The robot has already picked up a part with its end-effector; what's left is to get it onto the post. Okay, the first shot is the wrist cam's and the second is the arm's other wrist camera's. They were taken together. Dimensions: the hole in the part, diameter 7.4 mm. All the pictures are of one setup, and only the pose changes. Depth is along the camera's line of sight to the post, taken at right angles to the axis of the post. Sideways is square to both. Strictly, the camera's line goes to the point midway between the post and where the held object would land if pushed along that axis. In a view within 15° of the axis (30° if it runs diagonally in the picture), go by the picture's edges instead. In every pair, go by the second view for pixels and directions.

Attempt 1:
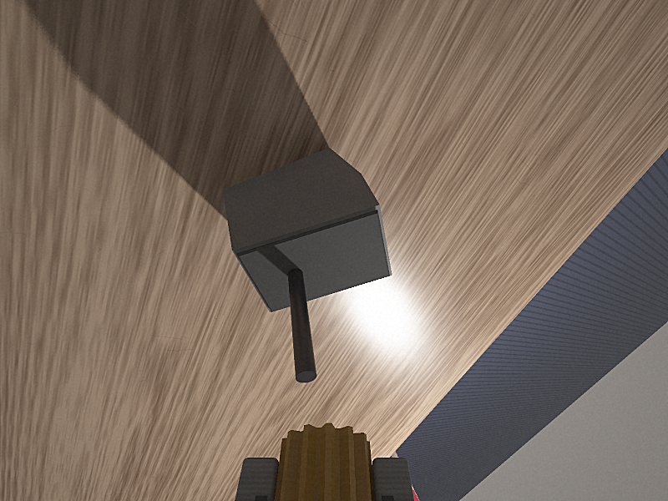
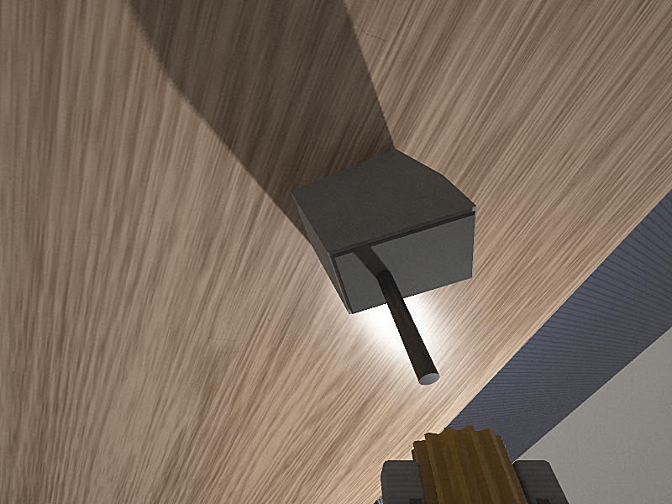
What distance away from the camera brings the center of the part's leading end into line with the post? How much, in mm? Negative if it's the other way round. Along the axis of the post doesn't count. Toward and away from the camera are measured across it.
-12

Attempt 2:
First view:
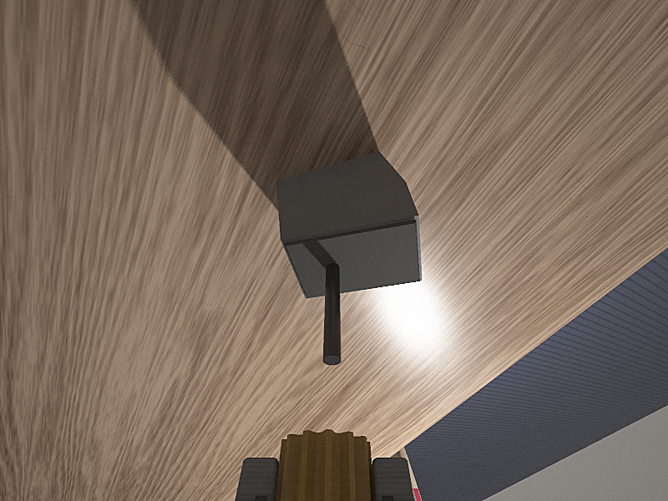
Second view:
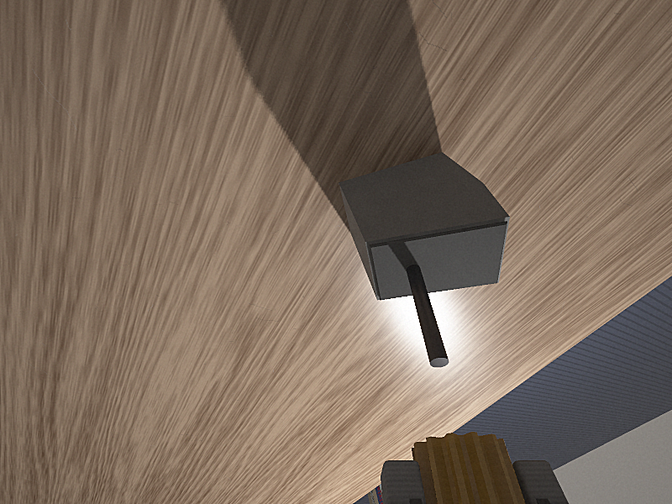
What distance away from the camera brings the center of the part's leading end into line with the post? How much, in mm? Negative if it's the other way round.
0

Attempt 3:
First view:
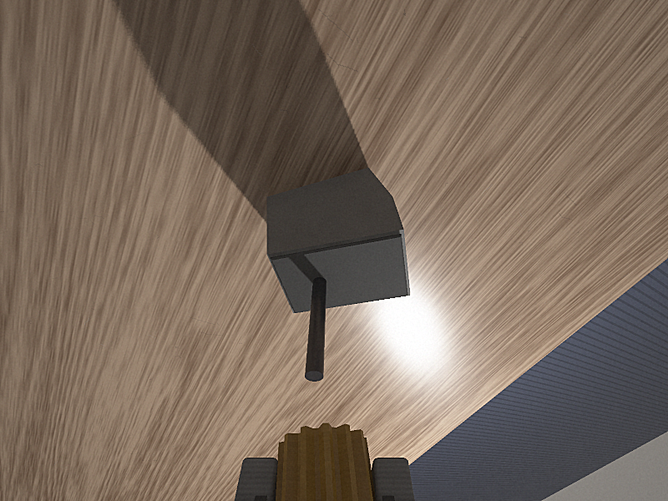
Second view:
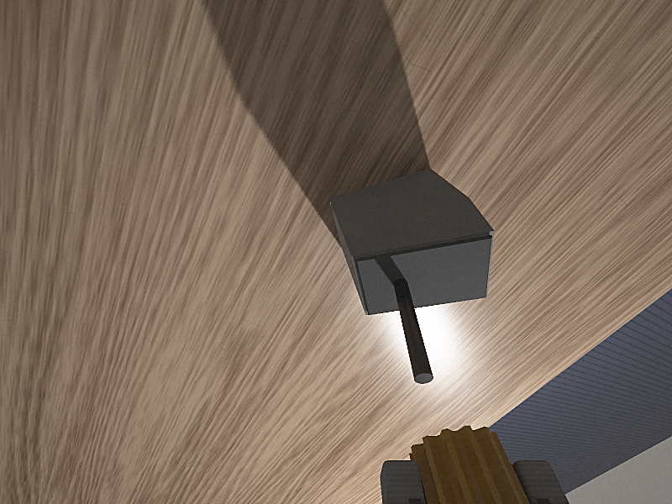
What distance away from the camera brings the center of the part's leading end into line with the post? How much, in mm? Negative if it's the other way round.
-2
